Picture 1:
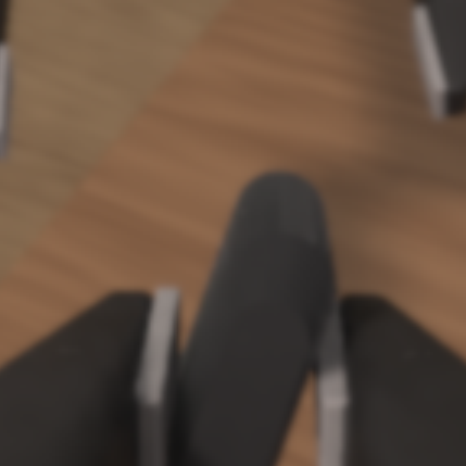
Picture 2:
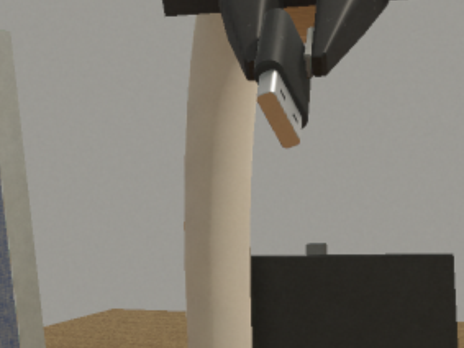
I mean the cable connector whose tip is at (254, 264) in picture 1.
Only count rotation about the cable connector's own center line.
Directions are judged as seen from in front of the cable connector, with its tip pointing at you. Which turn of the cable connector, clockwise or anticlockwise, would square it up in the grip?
clockwise

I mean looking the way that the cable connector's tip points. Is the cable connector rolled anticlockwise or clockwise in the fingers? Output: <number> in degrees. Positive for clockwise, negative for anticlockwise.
+19.3

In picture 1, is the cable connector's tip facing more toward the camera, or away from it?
away

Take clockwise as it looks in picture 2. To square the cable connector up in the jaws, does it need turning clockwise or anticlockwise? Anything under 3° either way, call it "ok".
clockwise

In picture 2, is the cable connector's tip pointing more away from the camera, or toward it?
toward
